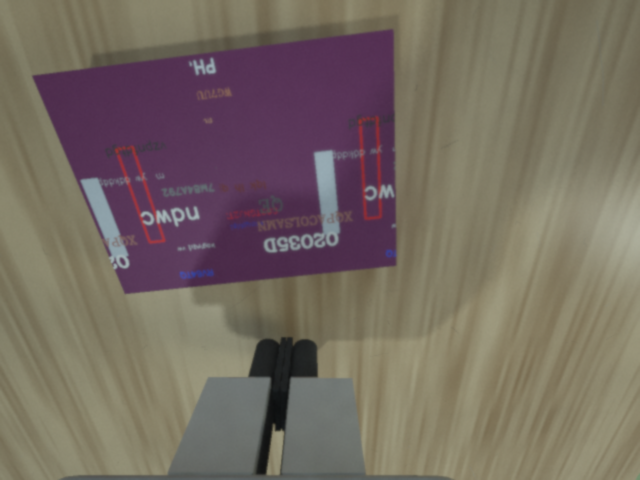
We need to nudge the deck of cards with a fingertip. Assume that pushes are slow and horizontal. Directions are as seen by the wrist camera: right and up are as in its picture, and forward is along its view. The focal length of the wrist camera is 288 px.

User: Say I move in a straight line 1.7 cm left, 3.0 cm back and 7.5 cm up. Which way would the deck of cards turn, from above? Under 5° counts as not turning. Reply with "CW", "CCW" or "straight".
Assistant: CW
